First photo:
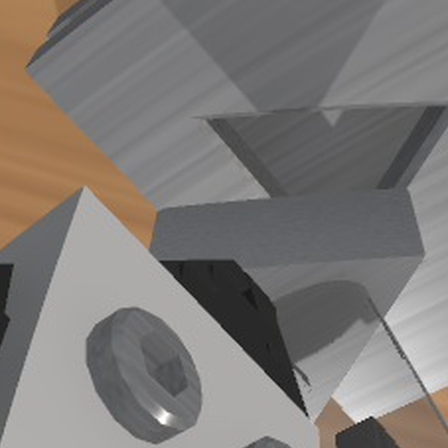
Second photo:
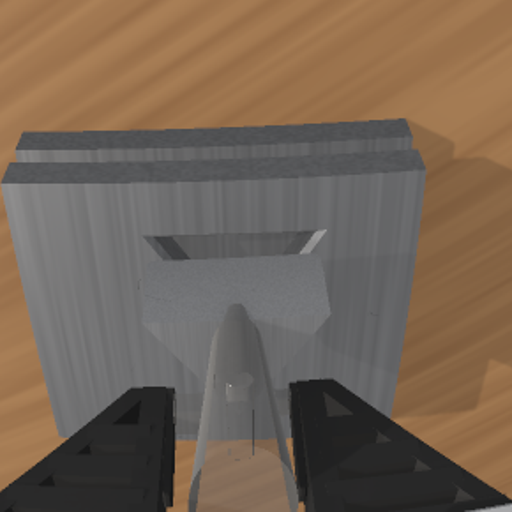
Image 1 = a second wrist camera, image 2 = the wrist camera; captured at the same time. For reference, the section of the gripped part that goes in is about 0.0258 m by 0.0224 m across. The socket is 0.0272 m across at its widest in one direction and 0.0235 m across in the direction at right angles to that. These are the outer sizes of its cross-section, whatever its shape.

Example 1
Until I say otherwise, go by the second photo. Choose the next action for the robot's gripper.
Swing the gripped part's rear end 2° nearer to the camera, pivoting on its tip. Shift the gripped part 5.9 mm further from the camera. Then push it straight in.
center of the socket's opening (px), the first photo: (330, 174)
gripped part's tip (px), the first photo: (288, 253)
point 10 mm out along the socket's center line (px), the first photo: (333, 221)
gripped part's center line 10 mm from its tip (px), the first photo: (289, 308)
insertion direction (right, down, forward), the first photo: [0.01, -0.73, 0.68]
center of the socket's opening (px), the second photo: (235, 273)
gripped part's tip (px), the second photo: (234, 291)
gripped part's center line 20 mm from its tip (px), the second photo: (239, 390)
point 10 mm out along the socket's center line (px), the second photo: (236, 313)
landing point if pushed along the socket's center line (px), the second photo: (234, 247)
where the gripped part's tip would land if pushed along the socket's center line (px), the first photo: (288, 199)
